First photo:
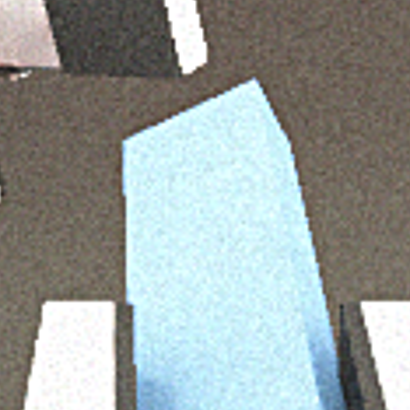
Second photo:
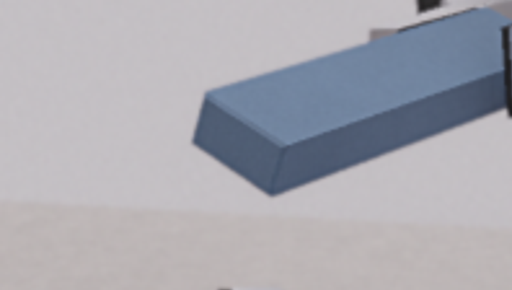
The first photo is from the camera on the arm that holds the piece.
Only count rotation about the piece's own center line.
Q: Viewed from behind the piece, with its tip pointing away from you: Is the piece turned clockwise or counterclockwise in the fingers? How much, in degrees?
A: counterclockwise, 27°

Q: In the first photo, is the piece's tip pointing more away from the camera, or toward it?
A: away
